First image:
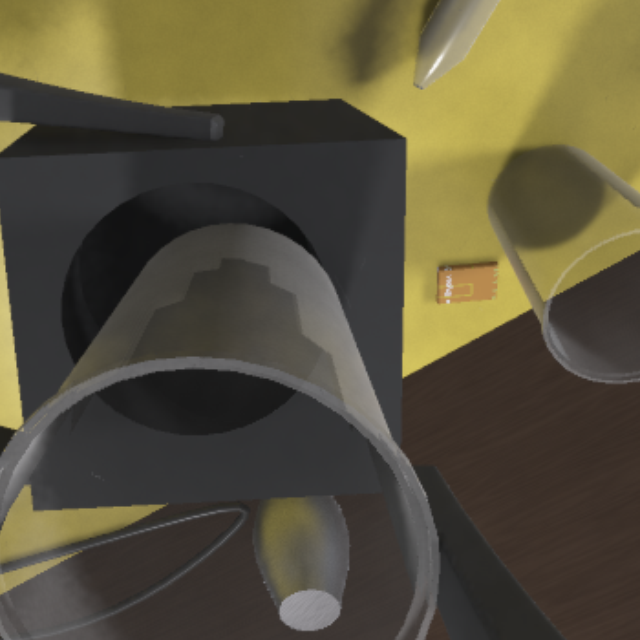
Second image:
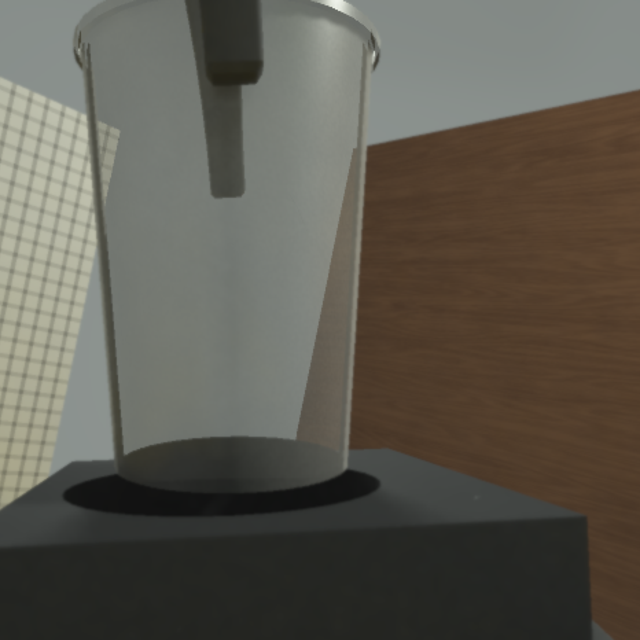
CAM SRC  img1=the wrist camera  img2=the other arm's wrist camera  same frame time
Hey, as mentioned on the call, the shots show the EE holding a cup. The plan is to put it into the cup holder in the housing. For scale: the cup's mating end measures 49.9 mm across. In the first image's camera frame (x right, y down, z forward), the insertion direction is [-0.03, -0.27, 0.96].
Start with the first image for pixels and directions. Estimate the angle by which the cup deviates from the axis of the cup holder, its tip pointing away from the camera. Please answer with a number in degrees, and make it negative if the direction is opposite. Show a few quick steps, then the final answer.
If it were straight, the cup would be seen about 22° from end-on
It's seen about 22° from end-on
Its rear end leans 22 - 22 = 0°
Final answer: 0
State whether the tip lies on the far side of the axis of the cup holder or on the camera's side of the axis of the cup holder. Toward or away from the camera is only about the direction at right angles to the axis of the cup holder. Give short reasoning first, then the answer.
The first image: tip at [233, 327], cup holder at [196, 314]
The second image: tip at [232, 461], cup holder at [223, 483]
Let g be the gap along the axis, d the offset away from the first image's camera, and s the offset to the right in the first image
s ≈ 8.4 mm
In the first image it looks 3.2 mm out along the axis: 0.35 g + 0.93 d - 0.06 s = 3.2
In the second image it looks 4.6 mm out along the axis: 0.99 g + 0.01 d + 0.16 s = 4.6
Solving: g = 3.3 mm, d = 2.8 mm
Final answer: Far side
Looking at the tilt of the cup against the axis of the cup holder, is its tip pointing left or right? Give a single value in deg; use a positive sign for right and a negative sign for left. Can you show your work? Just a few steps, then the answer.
Tip at [233, 327]
50 mm back along its center line: [220, 436]
If it were straight, that would be at [248, 432]
The difference has a component of 28.8 px left
At about 5.73 px/mm, that's 28.8 / 5.73 = 5.0 mm
Its rear end leans asin(5.0 / 50) = 6° that way, so its tip points right
Final answer: 6
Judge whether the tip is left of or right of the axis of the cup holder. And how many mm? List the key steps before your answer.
Tip at [233, 327], cup holder at [196, 314]
Gap along the axis ≈ 3.3 mm
Pushed straight in, it lands at [232, 322]
Its miss has a component of 35.9 px right
Scale that way ≈ 4.26 px/mm
Offset = 35.9 / 4.26 = 8.4 mm
Final answer: 8.4 mm right
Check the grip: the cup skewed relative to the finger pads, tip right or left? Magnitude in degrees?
5° right
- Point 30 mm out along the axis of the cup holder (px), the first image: [197, 367]
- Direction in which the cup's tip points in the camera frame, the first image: [0.07, -0.28, 0.96]
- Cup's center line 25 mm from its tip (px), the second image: [231, 346]
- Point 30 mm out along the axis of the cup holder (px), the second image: [219, 336]
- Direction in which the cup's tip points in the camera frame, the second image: [0.01, 1.00, 0.07]
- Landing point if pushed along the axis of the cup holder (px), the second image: [232, 476]
